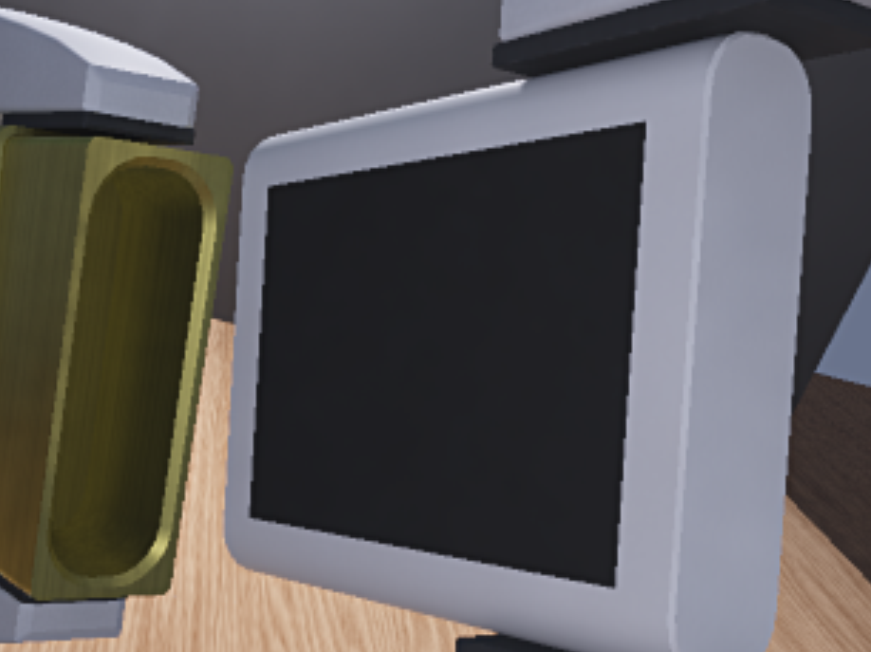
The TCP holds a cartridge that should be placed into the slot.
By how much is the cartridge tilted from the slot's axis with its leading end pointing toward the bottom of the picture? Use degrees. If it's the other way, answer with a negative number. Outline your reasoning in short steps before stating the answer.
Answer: Leading end at (278, 355)
50 mm back along its center line: (668, 360)
If it were straight, that would be at (651, 448)
The difference has a component of 88.9 px toward the top of the picture
At about 11.88 px/mm, that's 88.9 / 11.88 = 7.5 mm
Its rear end leans asin(7.5 / 50) = 9° that way, so its leading end points toward the bottom of the picture
Answer: 9

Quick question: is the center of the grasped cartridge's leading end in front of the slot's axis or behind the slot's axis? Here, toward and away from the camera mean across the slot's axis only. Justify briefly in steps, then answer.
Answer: Leading end at (278, 355), slot at (132, 379)
Gap along the axis ≈ 19.0 mm
Pushed straight in, it lands at (188, 333)
Its miss has a component of 40.8 px away from the viewer
Scale that way ≈ 6.2 px/mm
Offset = 40.8 / 6.2 = 6.6 mm
Answer: behind

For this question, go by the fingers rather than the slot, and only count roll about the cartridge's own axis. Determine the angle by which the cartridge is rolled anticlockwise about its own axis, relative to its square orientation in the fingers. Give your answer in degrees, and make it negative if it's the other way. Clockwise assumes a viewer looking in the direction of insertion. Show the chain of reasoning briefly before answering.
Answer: Across its leading end, its midline runs from (265, 570) to (290, 138)
Square in the fingers, that would run from (265, 570) to (290, 138)
So it's rolled about 0°
Answer: 0

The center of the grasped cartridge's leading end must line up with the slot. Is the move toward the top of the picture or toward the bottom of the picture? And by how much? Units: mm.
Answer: 7.9 mm down

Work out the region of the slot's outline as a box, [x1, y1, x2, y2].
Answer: [55, 168, 208, 580]

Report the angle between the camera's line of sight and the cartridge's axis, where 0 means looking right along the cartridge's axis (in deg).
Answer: 40

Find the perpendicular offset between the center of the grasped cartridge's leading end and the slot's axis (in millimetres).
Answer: 10.3
